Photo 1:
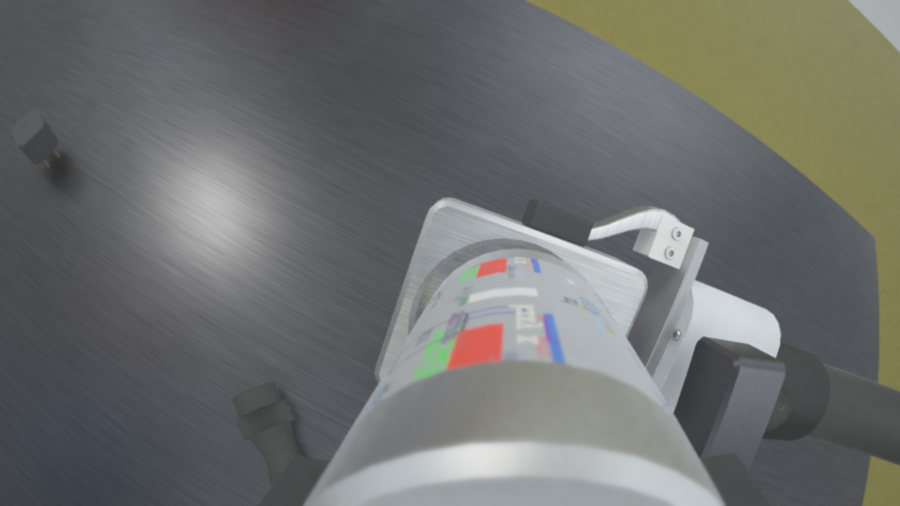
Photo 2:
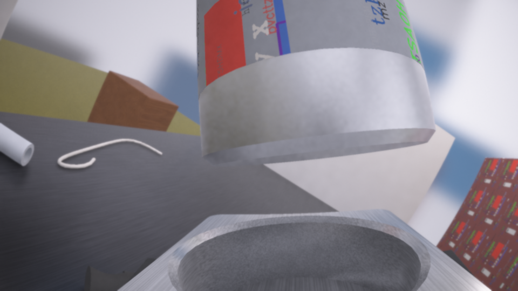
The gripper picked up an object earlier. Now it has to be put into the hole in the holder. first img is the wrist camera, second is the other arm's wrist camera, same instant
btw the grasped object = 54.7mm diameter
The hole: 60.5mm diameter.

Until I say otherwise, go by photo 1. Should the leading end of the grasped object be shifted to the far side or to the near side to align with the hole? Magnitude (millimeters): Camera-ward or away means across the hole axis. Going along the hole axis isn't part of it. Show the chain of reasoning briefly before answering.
Photo 1: leading end at x=515, y=339, hole at x=501, y=331
Photo 2: leading end at x=320, y=156, hole at x=299, y=249
Let g be the gap along the axis, d the offset away from photo 1's camera, and s the offset to the right in photo 1
s ≈ 3.5 mm
In photo 1 it looks 3.3 mm out along the axis: 0.33 g + 0.94 d - 0.03 s = 3.3
In photo 2 it looks 21.5 mm out along the axis: 0.92 g - 0.23 d - 0.31 s = 21.5
Solving: g = 23.4 mm, d = -4.6 mm
Answer: Far side, 4.6 mm
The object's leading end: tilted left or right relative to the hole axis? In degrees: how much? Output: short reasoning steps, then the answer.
Leading end at x=515, y=339
50 mm back along its center line: x=515, y=429
If it were straight, that would be at x=543, y=423
The difference has a component of 28.3 px left
At about 5.15 px/mm, that's 28.3 / 5.15 = 5.5 mm
Its back end leans asin(5.5 / 50) = 6° that way, so its leading end points right
Answer: Right, 6°
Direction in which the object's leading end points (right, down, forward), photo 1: [0.13, -0.18, 0.98]
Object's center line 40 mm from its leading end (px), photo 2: x=298, y=9
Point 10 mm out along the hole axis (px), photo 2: x=298, y=211
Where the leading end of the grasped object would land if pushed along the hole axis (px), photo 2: x=321, y=248
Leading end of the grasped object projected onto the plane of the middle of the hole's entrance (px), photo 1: x=507, y=316
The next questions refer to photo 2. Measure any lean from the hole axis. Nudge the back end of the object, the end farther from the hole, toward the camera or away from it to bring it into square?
Toward the camera
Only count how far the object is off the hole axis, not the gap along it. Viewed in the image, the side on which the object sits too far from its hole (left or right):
Right
